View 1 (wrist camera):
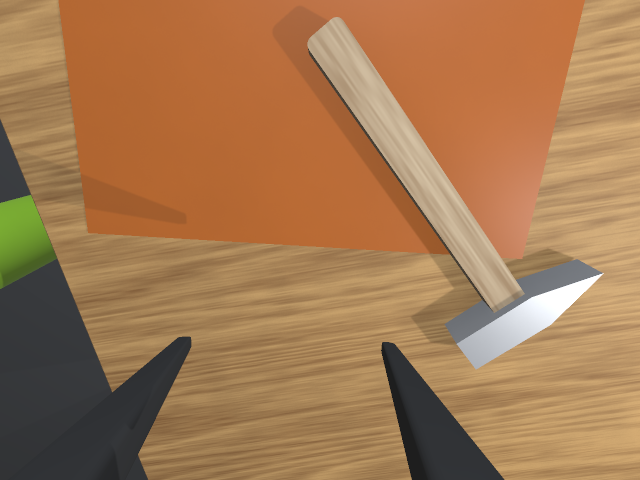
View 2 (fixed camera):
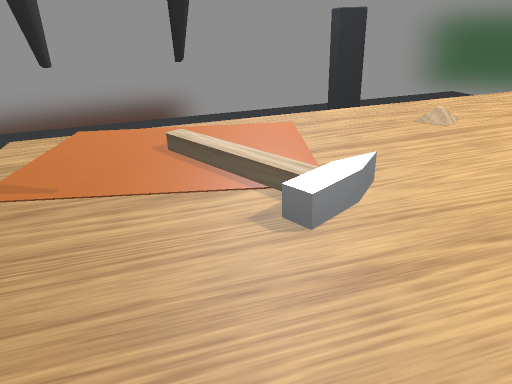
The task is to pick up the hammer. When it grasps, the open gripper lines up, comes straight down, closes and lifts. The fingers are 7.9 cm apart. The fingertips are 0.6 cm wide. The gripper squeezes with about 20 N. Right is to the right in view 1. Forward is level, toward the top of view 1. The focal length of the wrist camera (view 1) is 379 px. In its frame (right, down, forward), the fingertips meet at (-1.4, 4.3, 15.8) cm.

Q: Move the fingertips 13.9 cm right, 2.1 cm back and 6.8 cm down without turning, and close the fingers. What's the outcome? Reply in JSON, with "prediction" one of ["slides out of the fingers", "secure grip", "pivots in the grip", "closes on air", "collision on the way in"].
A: {"prediction": "closes on air"}

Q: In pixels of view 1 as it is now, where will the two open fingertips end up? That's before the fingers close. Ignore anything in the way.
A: (461, 308) and (591, 312)

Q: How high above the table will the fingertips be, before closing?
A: 2.8 cm

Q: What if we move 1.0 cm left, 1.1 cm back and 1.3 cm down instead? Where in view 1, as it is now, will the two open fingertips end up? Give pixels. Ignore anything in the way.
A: (181, 348) and (354, 352)

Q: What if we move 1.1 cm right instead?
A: (217, 341) and (407, 346)
